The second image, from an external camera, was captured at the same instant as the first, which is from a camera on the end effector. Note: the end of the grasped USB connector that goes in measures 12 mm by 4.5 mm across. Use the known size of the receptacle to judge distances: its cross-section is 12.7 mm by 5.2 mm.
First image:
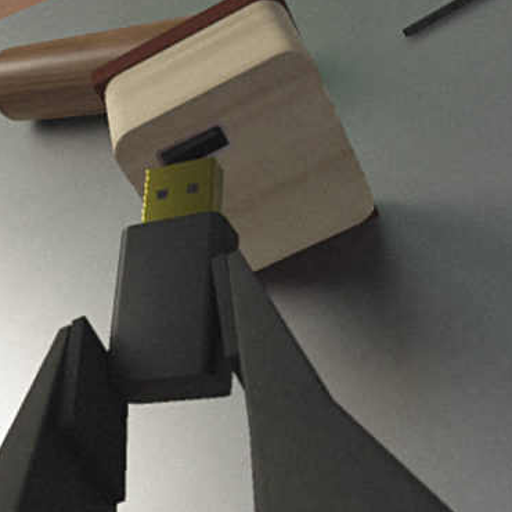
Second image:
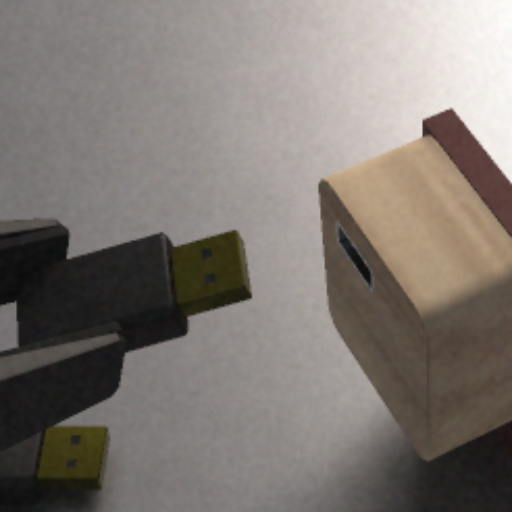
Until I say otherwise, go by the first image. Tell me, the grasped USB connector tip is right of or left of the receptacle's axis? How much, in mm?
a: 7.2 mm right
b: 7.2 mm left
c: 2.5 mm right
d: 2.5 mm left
d

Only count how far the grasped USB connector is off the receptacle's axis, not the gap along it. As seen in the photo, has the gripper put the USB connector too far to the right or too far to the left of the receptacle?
It has put it too far to the left.

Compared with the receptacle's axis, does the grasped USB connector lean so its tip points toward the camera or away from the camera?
Toward

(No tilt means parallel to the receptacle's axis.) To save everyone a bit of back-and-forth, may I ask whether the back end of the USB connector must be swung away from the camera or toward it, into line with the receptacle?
Toward

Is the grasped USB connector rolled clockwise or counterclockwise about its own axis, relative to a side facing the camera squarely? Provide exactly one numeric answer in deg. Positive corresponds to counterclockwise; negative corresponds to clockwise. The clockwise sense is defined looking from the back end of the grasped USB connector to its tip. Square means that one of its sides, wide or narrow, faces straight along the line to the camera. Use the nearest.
+26

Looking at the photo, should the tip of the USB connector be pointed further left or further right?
It should be pointed further left.

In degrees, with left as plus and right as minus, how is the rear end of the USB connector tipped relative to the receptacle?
+16°

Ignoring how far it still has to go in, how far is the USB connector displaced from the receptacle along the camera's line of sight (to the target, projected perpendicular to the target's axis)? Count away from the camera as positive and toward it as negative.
-10.5 mm

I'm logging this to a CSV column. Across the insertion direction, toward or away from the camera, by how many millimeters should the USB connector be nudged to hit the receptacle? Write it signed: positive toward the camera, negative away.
-10.5
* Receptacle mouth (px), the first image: (194, 149)
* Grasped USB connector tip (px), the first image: (185, 169)
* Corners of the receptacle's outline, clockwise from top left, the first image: (158, 154), (219, 124), (230, 144), (171, 173)
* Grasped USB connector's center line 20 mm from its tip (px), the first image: (176, 276)
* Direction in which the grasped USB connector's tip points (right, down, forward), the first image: [0.09, -0.87, 0.49]
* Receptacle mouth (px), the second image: (354, 256)
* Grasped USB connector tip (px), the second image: (244, 263)
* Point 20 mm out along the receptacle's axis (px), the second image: (253, 300)
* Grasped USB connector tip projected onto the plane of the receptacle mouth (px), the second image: (352, 217)
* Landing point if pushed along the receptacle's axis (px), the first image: (169, 106)

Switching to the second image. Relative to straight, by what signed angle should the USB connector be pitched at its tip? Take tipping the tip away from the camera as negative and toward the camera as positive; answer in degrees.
-22°

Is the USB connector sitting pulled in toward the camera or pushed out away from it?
Pulled in toward the camera, 8.6 mm.

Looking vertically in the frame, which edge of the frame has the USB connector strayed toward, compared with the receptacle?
The top edge

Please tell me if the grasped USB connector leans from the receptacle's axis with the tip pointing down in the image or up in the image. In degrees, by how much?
8 deg down
